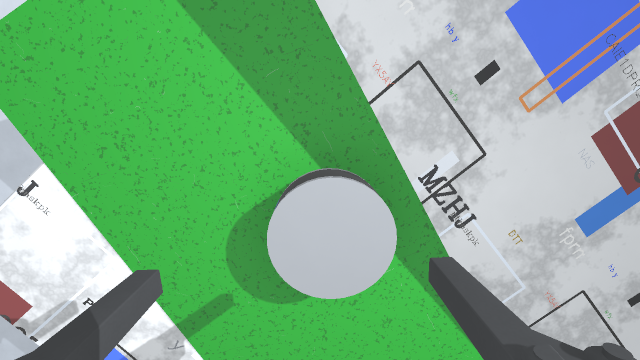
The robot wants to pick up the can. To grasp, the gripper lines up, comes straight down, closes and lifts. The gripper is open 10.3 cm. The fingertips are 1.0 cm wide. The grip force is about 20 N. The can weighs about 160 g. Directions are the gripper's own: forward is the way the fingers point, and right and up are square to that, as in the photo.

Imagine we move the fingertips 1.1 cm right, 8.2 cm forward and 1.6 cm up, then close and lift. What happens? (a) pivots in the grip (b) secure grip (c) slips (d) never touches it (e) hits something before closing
c

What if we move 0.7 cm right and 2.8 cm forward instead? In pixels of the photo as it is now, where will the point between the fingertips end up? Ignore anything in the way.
[313, 243]
